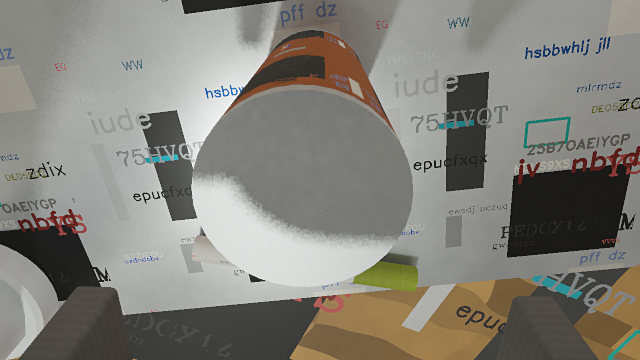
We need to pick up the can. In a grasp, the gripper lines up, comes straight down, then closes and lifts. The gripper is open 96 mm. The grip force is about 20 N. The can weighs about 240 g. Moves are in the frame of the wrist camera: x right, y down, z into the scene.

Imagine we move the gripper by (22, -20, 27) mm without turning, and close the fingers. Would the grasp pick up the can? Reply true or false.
false

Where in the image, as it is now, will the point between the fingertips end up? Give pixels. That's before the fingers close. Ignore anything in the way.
(385, 236)

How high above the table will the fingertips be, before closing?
110 mm

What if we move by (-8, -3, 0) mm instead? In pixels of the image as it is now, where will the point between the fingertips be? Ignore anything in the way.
(284, 316)

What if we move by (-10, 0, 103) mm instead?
(296, 255)

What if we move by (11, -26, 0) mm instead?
(357, 227)

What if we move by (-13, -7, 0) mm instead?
(263, 301)

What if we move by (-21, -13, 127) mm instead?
(280, 225)

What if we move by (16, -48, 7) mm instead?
(374, 144)
